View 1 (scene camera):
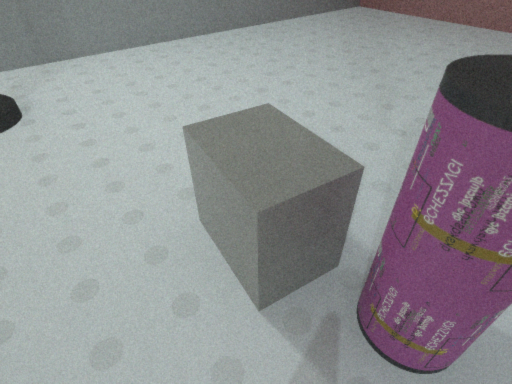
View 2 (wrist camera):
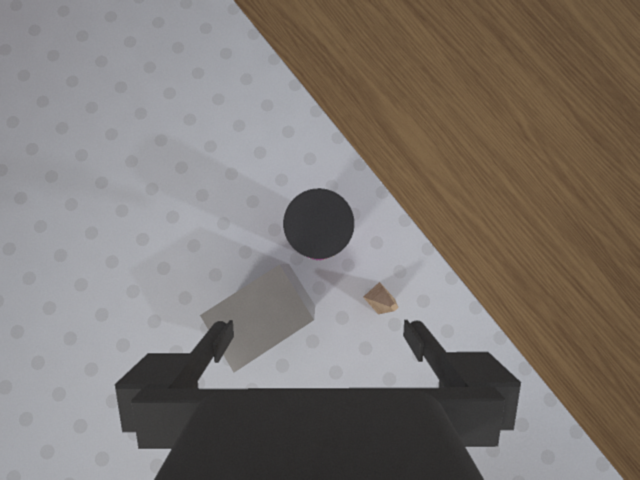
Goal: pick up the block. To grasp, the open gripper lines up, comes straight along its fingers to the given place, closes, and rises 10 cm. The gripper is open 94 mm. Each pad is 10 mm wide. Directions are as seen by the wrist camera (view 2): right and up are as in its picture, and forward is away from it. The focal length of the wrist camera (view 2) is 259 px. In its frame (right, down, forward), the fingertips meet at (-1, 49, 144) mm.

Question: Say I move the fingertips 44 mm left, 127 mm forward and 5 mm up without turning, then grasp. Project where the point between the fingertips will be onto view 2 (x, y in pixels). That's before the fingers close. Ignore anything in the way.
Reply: (276, 281)

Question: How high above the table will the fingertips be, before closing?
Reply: 50 mm

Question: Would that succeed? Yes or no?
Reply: No

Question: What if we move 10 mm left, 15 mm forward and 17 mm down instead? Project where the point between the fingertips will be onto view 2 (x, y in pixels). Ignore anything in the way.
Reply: (303, 347)

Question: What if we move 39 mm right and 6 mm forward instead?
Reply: (386, 324)
